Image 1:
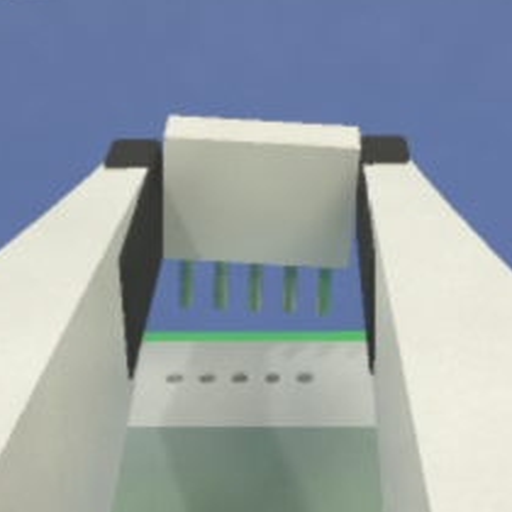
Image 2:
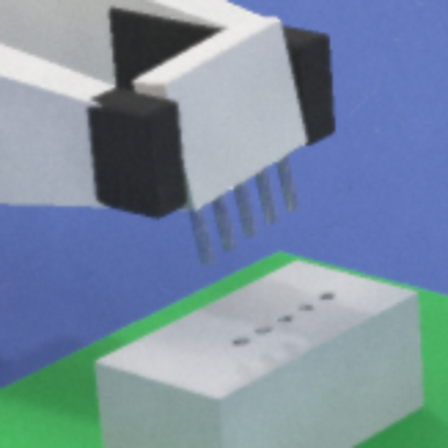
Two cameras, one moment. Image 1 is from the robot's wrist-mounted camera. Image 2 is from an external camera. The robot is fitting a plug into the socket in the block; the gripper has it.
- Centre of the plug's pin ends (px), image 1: (253, 308)
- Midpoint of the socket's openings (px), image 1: (239, 377)
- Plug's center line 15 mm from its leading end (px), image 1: (258, 221)
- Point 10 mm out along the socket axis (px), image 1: (237, 320)
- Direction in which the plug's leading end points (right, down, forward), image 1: [-0.07, 0.87, 0.49]
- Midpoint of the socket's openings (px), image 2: (285, 318)
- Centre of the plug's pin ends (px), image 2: (250, 235)
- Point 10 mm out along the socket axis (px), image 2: (280, 257)
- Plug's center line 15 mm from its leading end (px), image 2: (229, 142)
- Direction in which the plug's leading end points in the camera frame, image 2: [0.17, 0.89, 0.42]
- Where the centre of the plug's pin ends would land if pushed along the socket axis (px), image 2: (257, 320)
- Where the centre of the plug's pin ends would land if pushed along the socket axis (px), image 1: (256, 387)
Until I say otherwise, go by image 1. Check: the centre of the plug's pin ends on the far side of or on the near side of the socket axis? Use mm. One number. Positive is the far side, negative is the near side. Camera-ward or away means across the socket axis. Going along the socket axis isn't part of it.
-3.3
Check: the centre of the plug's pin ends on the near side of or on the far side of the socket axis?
Near side
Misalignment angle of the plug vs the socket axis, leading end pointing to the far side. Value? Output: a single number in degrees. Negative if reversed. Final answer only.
7
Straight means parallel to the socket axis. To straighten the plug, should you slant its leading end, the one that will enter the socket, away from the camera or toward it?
toward
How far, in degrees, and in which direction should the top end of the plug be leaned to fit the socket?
4° to the left
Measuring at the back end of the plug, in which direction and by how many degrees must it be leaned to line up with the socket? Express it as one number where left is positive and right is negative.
+4°
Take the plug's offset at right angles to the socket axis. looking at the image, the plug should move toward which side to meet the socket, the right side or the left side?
the left side
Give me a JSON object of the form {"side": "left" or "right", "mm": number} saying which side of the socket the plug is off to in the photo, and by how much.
{"side": "right", "mm": 2.6}
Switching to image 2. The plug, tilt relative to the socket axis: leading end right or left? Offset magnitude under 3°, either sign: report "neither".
Right
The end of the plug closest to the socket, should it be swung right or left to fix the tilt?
It should be swung left.
